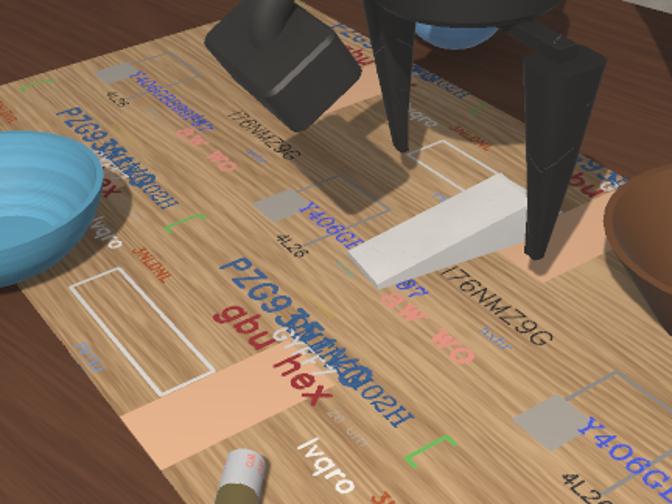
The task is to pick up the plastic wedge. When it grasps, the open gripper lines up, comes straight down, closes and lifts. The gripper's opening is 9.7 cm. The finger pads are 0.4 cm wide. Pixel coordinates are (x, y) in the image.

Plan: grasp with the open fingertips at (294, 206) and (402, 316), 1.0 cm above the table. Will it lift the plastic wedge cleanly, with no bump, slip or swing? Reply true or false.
false
